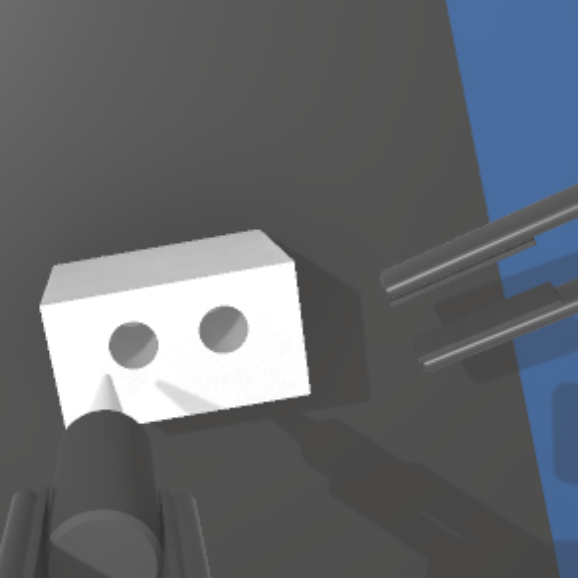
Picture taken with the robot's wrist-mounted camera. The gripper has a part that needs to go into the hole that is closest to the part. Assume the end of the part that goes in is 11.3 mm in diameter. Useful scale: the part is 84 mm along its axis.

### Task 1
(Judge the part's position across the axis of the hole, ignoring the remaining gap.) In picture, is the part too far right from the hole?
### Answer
No

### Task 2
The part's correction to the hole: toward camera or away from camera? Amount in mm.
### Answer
Toward camera, 1 mm.
